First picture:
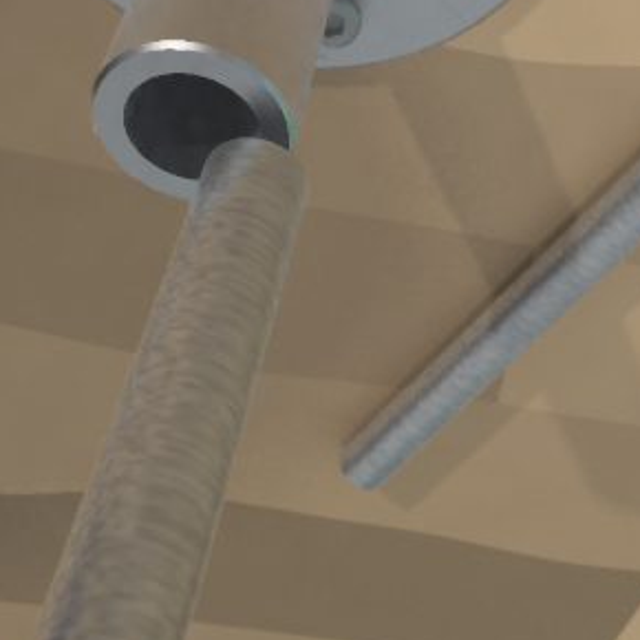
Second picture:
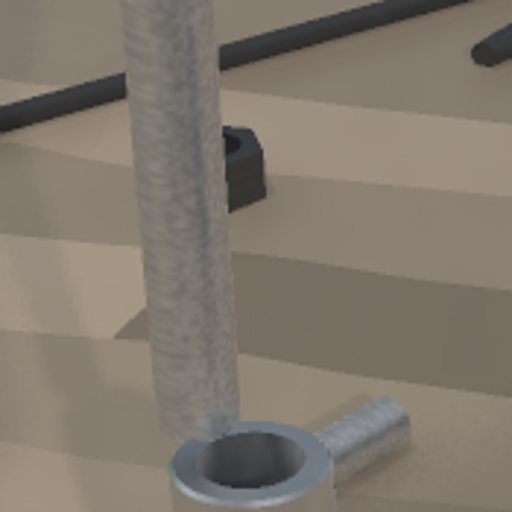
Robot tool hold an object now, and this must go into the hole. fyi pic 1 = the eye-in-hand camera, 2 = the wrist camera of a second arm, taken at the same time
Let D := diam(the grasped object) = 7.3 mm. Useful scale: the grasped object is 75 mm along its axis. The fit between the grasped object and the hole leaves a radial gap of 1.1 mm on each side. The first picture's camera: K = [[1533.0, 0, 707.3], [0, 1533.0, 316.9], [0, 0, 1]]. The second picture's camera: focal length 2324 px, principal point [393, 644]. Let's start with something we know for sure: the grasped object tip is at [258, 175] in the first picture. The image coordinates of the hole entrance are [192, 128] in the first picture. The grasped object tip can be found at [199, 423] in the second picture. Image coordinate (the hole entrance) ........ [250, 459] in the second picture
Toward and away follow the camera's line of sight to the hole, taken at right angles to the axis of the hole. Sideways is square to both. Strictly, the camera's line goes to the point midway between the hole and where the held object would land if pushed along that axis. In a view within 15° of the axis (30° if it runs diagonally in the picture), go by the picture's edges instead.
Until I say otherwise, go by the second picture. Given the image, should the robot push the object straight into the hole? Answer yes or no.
No. Tilt the object's tail end 3° away from the camera, pivoting on its tip. Move the object 4 mm right and 3 mm towards the camera. Then slide it straight in.
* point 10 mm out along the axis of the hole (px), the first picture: [162, 218]
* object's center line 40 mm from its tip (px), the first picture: [115, 625]
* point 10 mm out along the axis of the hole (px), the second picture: [243, 358]
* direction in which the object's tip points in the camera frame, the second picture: [0.01, 0.79, 0.62]
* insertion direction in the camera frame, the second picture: [0.02, 0.81, 0.58]
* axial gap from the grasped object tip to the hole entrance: 2 mm
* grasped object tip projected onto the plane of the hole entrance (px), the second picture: [201, 444]
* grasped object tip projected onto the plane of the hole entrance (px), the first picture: [263, 156]
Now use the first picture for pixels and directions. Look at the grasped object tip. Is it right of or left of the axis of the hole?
right
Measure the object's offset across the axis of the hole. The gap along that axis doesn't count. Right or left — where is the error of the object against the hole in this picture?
Right
